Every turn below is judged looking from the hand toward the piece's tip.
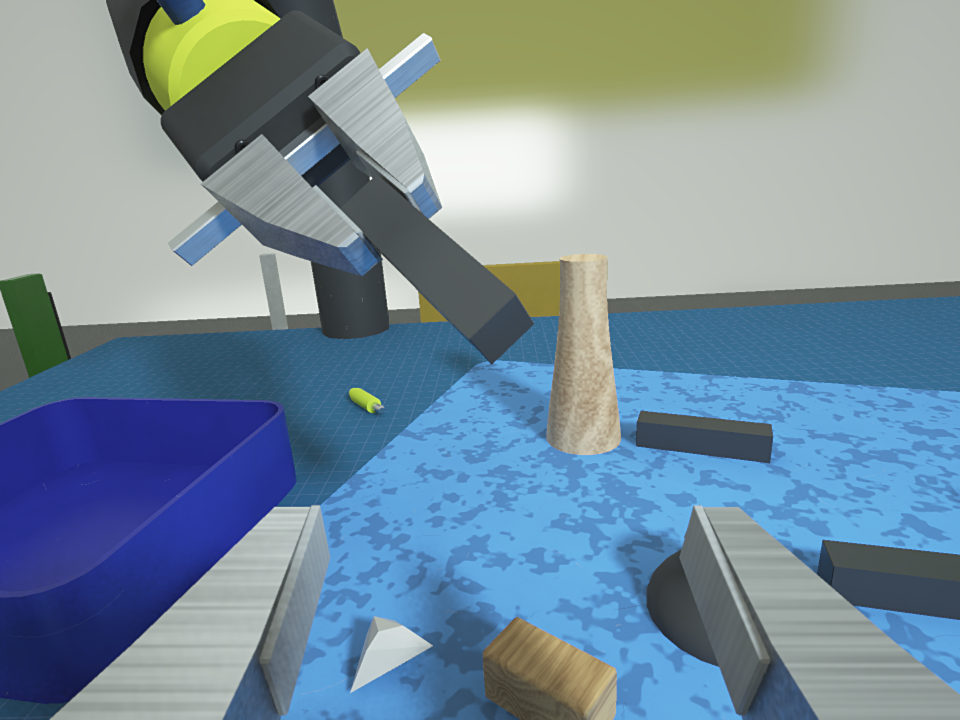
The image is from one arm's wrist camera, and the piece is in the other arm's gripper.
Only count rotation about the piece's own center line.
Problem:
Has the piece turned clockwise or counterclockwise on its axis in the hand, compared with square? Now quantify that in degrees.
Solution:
clockwise, 4 deg

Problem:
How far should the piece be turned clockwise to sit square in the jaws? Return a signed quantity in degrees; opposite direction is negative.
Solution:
-4
